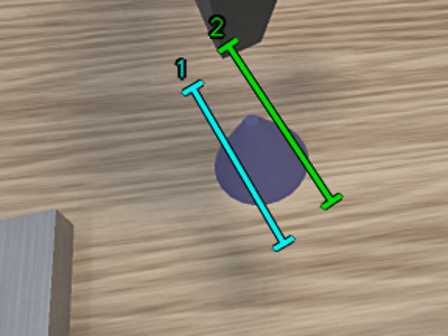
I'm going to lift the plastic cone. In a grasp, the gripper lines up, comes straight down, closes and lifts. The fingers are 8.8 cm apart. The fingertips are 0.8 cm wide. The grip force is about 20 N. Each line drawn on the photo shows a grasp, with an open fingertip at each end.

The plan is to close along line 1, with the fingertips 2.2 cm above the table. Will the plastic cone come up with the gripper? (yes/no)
no
